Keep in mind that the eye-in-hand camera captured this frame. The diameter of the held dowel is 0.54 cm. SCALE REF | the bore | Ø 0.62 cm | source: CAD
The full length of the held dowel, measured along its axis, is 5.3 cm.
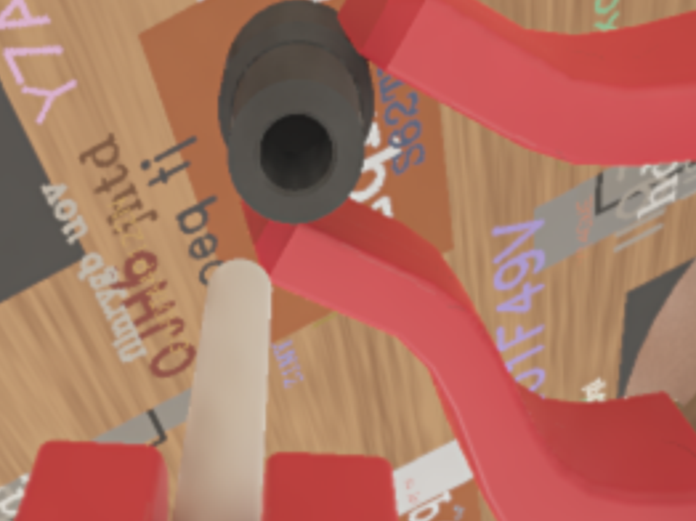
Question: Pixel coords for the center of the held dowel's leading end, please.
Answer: (239, 290)
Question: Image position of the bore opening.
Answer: (295, 154)
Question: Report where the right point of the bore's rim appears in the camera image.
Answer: (332, 156)
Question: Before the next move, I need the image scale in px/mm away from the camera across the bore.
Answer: 12.5
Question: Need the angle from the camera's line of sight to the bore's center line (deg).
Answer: 17
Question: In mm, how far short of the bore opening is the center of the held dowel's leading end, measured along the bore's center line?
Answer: 6.6 mm
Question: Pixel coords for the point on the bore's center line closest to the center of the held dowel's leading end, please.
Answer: (295, 181)
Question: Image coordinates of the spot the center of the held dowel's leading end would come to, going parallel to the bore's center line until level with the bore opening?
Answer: (242, 260)
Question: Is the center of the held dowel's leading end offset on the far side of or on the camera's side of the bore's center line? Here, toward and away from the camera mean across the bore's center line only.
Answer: Far side
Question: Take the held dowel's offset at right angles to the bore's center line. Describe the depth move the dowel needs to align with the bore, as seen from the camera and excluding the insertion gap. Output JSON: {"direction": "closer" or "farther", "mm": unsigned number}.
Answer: {"direction": "closer", "mm": 9.2}
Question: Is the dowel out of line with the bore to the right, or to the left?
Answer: left
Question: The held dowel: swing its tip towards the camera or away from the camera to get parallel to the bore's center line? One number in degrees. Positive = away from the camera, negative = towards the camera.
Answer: 0
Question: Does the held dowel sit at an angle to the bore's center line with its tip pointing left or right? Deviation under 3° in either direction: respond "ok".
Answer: ok
